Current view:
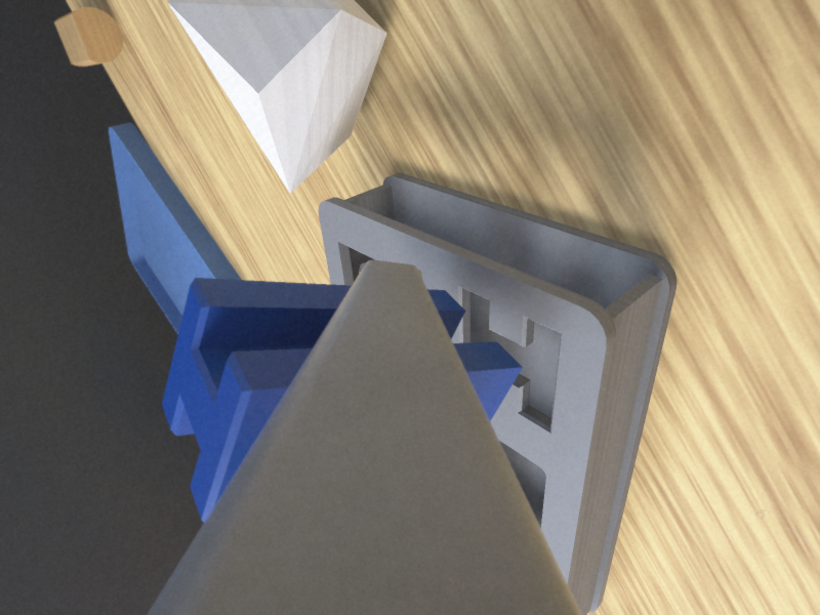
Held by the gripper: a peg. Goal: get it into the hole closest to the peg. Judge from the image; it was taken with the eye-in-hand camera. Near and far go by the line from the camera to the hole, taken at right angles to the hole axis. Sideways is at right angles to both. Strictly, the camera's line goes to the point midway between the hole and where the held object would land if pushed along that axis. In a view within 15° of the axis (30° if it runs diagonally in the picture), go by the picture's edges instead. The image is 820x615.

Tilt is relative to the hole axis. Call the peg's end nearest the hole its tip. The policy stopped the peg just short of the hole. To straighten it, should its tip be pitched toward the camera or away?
Its tip should be pitched toward the camera.

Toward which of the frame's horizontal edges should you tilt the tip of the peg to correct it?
Toward the top edge

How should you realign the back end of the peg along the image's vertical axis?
Tilt it down

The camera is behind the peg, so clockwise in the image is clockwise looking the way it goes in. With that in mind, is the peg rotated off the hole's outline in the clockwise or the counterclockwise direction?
It's rotated off in the clockwise direction.

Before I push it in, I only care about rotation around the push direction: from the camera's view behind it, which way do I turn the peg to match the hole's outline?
Counterclockwise

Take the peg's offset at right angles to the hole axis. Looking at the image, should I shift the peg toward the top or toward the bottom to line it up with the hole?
Shift it toward the bottom of the image.

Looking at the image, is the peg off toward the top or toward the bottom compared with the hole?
It's off toward the top of the image.
